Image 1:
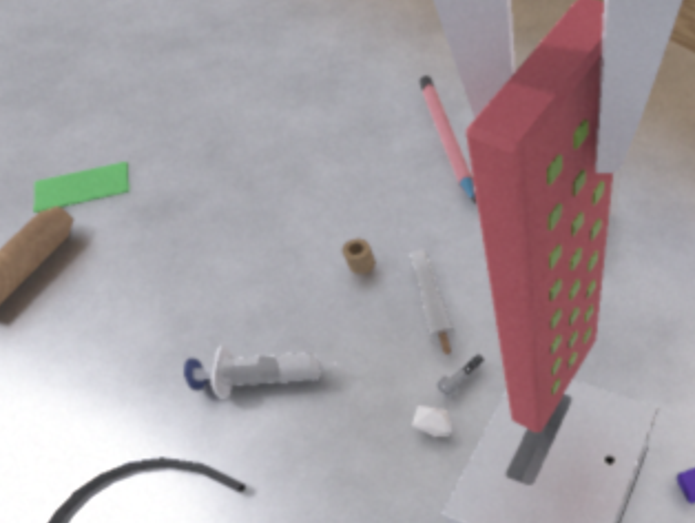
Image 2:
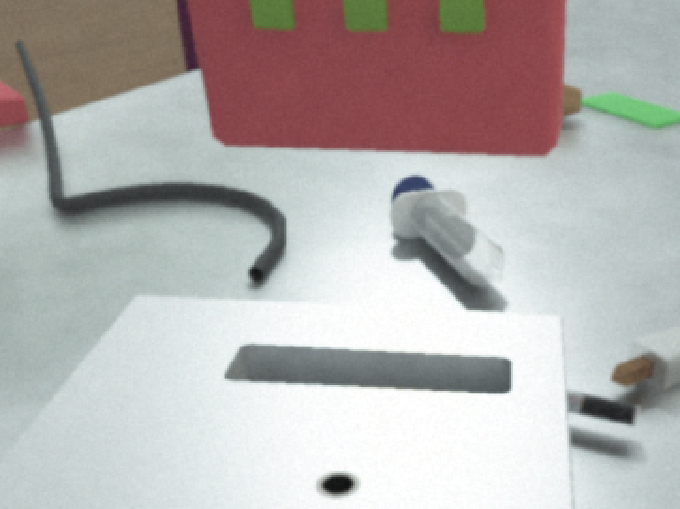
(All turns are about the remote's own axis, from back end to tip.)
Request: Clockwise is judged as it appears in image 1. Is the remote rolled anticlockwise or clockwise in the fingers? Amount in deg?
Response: Clockwise, 28 degrees
